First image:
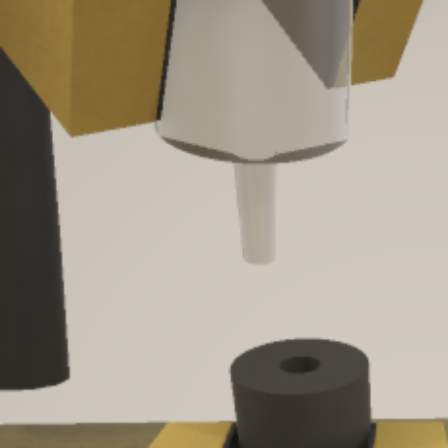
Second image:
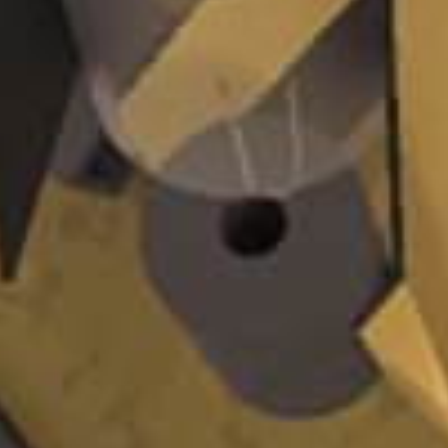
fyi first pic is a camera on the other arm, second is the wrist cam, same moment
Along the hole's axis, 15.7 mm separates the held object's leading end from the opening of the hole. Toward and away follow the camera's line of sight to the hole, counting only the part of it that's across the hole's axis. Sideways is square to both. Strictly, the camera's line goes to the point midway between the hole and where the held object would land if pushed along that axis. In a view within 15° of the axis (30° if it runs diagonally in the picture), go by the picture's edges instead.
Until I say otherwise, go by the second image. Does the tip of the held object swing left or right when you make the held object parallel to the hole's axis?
right
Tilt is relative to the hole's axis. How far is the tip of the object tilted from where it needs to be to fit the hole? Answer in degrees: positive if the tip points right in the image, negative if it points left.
-7.1°
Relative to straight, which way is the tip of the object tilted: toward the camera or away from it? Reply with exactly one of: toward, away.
toward
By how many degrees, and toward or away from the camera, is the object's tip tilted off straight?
8.3 degrees, toward the camera.
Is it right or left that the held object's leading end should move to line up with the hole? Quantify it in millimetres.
3 mm left
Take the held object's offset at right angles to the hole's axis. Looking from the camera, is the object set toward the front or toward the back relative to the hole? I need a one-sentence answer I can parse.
It is set toward the front.
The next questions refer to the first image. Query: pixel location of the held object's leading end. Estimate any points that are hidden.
x=259, y=257
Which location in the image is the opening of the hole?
x=299, y=364
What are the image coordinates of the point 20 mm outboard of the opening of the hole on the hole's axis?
x=287, y=218
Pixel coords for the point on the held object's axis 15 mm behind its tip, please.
x=254, y=139
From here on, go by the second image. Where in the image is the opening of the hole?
x=253, y=223
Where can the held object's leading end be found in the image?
x=274, y=174
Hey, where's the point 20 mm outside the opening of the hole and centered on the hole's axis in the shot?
x=210, y=142
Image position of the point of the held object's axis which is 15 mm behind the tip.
x=253, y=68
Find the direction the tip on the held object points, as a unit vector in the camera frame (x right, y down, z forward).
[0.03, 0.60, 0.80]
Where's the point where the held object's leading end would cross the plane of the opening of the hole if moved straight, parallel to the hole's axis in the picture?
x=302, y=235
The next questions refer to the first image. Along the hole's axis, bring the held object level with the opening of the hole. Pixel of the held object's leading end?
x=270, y=370
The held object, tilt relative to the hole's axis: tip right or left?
left
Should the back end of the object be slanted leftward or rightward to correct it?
It should be slanted leftward.
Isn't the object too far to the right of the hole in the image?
No
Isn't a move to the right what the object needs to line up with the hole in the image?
Yes
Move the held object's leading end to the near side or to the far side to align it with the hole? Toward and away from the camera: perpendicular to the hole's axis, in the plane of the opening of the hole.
far side
